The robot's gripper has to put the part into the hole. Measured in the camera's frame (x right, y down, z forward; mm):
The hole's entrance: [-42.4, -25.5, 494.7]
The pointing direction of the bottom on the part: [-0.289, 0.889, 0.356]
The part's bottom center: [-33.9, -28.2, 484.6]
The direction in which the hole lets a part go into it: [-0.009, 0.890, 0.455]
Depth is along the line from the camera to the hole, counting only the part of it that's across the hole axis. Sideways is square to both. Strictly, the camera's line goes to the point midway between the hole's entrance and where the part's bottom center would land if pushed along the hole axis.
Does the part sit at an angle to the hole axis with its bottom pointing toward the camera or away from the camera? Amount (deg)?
Toward, 4°
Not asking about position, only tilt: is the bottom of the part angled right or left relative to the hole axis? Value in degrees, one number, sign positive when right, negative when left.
-17
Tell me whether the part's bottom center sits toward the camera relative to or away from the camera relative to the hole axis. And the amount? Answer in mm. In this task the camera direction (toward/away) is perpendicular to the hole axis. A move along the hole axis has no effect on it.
Toward, 8.5 mm
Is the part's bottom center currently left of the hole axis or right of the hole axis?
Right
